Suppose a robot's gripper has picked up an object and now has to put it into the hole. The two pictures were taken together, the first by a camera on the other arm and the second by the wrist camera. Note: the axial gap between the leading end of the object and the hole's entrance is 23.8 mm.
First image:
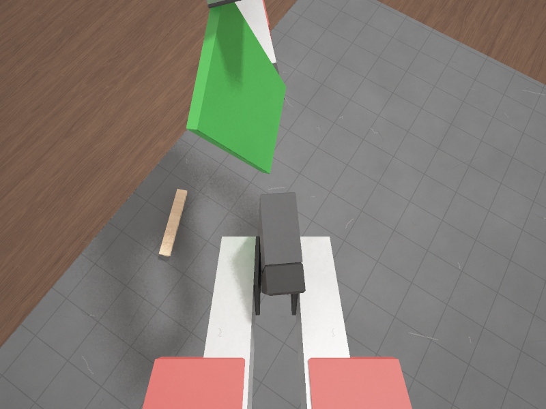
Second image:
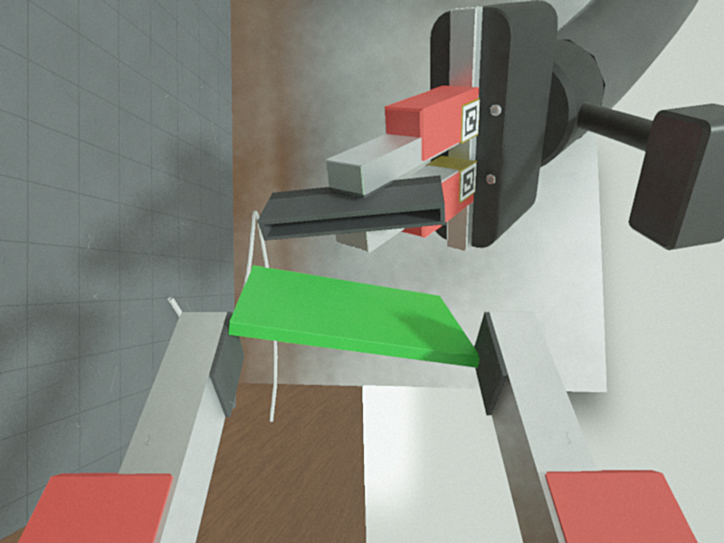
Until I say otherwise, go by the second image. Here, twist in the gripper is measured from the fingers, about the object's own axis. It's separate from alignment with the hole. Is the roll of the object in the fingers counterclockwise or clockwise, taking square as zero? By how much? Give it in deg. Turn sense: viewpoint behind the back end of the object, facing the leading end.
Clockwise, 12°
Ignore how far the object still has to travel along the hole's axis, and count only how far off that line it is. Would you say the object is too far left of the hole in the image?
No
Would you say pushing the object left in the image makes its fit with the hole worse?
No
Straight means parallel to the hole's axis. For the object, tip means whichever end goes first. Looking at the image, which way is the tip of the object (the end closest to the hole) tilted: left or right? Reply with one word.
left
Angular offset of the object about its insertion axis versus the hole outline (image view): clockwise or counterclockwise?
clockwise
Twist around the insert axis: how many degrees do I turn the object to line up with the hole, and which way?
20°, counterclockwise
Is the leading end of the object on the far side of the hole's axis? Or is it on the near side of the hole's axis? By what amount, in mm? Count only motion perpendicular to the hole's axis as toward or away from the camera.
Far side, 9.3 mm
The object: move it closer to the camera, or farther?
Closer
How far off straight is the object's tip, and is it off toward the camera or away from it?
18°, away from the camera
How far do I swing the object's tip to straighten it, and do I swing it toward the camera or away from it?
18°, toward the camera
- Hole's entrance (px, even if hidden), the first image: (271, 220)
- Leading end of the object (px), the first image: (238, 156)
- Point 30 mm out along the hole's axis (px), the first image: (264, 139)
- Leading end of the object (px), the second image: (348, 285)
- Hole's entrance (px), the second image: (350, 223)
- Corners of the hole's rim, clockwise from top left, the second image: (262, 224), (440, 208), (440, 221), (266, 237)
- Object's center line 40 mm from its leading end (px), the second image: (359, 346)
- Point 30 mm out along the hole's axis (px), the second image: (340, 272)
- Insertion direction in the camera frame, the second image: [0.08, -0.59, 0.81]
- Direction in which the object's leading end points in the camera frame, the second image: [-0.10, -0.34, 0.94]
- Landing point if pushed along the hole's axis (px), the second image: (354, 246)
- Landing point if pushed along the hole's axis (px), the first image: (242, 222)
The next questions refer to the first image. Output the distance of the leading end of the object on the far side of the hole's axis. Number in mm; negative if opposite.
-0.5
